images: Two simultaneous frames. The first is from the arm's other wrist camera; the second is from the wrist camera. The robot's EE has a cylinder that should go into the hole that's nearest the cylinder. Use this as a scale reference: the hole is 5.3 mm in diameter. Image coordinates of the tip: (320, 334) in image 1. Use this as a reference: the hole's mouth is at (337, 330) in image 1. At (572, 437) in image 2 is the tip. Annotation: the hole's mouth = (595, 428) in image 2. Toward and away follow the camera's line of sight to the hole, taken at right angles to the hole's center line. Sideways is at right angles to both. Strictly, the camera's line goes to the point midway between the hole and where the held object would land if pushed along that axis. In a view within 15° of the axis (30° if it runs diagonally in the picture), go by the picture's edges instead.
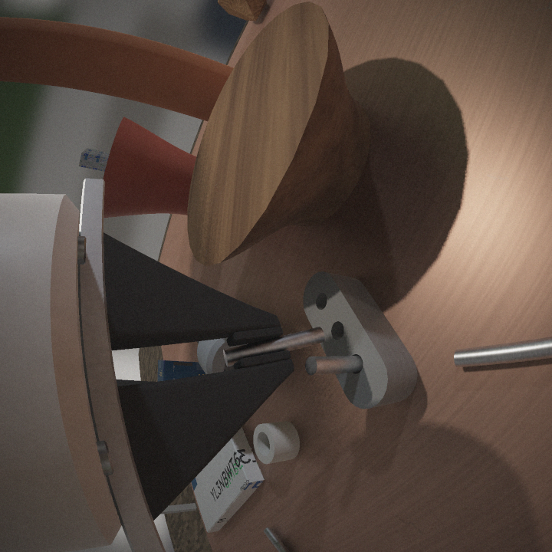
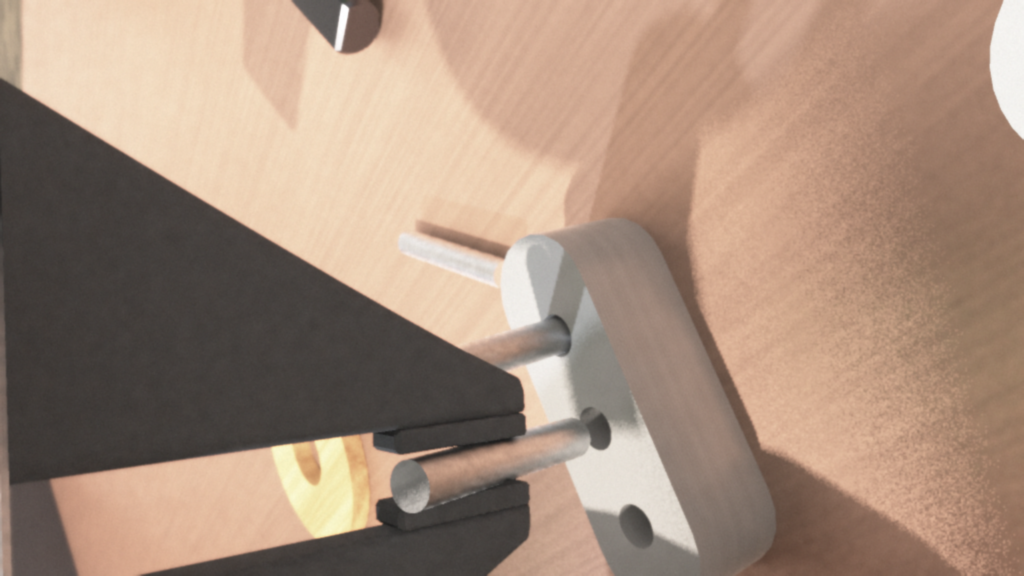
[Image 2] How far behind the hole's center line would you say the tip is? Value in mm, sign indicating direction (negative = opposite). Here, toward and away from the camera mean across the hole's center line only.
-1.9
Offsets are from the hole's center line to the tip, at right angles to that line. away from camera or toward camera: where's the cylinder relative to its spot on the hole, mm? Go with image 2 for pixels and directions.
toward camera, 1.9 mm
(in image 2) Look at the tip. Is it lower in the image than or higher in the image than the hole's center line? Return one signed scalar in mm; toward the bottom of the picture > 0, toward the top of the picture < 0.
-0.1
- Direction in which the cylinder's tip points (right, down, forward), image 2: [0.57, 0.00, 0.82]
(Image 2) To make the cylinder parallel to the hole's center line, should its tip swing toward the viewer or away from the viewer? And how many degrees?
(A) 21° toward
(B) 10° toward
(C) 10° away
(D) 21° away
A
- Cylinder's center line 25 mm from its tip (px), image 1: (233, 356)
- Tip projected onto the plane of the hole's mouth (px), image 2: (604, 424)
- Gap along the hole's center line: 5.1 mm
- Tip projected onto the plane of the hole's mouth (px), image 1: (333, 335)
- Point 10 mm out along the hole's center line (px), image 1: (310, 328)
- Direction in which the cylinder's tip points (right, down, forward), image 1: [0.92, -0.17, 0.35]
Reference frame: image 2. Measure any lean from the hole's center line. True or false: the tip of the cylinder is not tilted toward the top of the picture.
True
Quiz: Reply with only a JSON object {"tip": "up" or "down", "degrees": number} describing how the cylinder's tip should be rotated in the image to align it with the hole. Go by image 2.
{"tip": "up", "degrees": 3}
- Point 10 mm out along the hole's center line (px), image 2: (530, 456)
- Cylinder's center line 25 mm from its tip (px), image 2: (425, 481)
